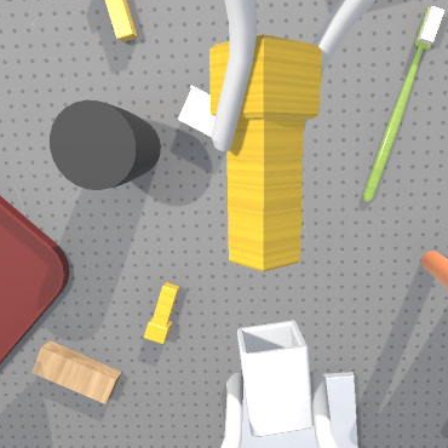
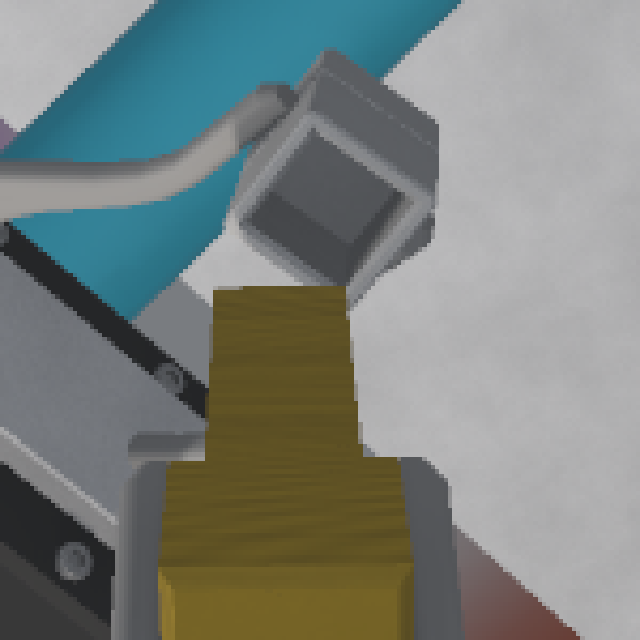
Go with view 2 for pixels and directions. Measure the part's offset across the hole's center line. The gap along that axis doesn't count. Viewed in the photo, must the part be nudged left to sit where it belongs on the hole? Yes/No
No
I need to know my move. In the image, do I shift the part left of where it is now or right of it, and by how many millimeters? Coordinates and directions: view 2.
Right of it, 2.1 mm
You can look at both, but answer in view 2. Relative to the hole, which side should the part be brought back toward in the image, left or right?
Right
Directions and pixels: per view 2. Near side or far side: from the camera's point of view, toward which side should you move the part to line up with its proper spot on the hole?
Near side
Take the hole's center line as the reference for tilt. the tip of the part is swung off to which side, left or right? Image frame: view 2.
left
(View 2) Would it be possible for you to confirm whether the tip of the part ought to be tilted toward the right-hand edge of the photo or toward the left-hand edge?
It ought to be tilted toward the right-hand edge.
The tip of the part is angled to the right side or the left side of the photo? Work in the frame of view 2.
It is angled to the left side.
